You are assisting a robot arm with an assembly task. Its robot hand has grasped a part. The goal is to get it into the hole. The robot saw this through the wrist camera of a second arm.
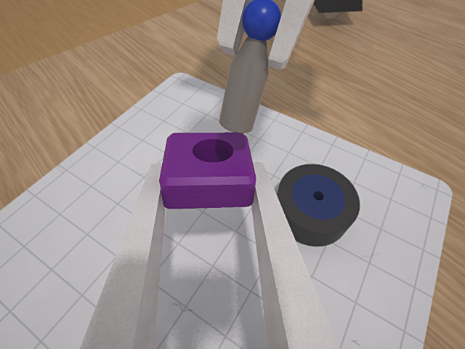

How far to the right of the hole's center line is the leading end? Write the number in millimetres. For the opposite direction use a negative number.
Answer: 10
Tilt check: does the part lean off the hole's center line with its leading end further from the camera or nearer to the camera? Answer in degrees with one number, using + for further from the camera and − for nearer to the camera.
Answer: -4.8
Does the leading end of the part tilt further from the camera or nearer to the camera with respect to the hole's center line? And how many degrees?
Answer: 4.8 deg nearer
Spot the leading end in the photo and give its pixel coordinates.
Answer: x=235, y=125
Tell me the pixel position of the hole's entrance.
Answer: x=213, y=150
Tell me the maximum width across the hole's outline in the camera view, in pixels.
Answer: 41
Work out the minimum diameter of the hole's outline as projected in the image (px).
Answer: 24
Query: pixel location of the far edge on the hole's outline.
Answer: x=213, y=138
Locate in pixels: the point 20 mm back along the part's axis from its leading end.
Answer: x=247, y=78
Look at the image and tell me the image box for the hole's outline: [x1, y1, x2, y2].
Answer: [192, 138, 233, 162]
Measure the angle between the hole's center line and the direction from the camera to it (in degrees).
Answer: 55.0
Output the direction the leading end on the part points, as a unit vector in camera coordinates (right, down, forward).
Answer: [-0.21, 0.80, 0.56]
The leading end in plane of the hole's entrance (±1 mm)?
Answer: No
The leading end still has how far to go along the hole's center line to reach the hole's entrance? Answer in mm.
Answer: 14 mm
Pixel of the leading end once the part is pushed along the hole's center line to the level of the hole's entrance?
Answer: x=234, y=151
